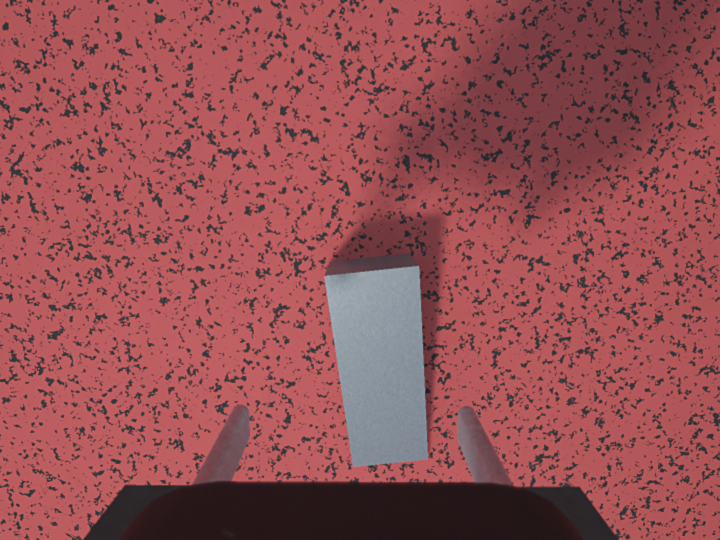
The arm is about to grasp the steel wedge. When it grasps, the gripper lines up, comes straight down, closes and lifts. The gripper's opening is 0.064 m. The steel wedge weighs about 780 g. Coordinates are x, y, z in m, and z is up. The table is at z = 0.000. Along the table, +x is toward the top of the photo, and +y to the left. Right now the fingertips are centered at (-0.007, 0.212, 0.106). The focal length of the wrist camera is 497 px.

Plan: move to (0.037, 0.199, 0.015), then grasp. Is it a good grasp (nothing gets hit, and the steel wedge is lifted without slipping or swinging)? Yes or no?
No
